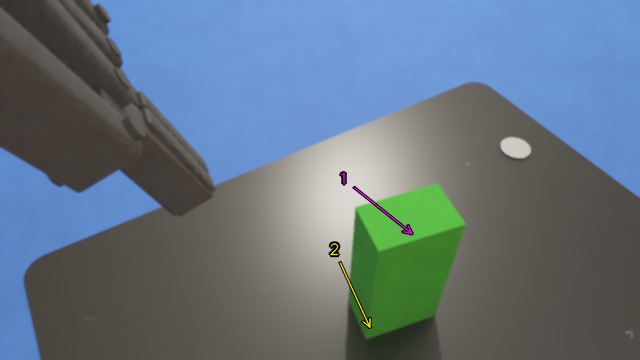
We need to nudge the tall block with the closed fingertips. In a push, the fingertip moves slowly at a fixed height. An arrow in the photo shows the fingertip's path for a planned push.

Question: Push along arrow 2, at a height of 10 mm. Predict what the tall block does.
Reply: It slides, and turns counterclockwise by about 55° (seen from above).
